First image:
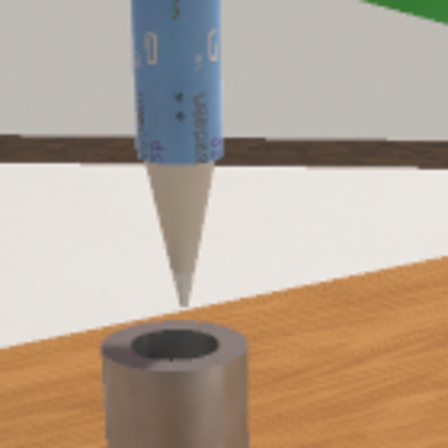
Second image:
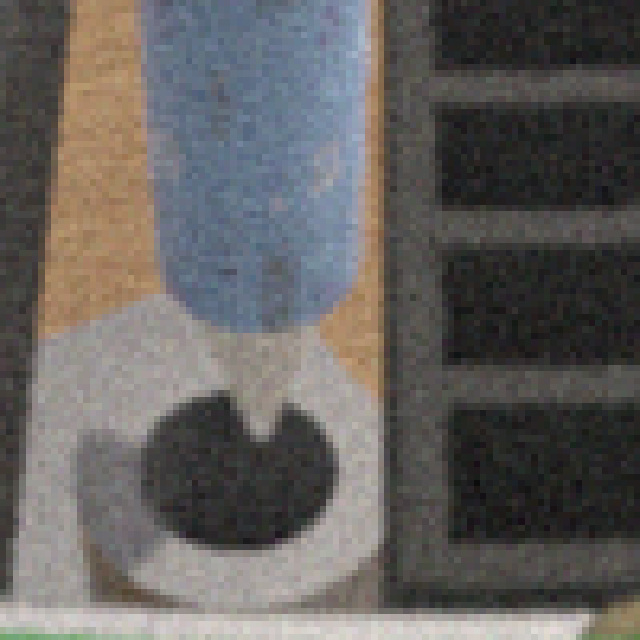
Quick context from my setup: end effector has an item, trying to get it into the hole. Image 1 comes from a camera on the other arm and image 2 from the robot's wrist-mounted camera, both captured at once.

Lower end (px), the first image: [184, 306]
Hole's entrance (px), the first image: [174, 344]
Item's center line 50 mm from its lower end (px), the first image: [177, 62]
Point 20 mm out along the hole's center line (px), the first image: [171, 254]
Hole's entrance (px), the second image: [237, 470]
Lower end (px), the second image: [261, 430]
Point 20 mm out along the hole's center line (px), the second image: [233, 370]
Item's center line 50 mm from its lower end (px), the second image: [255, 131]
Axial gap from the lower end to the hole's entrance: 8.3 mm
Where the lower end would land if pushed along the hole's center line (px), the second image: [262, 470]
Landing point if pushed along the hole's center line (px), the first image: [185, 343]
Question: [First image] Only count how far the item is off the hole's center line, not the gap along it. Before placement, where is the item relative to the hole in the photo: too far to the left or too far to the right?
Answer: It's too far to the right.
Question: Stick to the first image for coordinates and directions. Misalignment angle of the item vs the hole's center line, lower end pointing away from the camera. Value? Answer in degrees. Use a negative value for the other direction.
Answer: 0
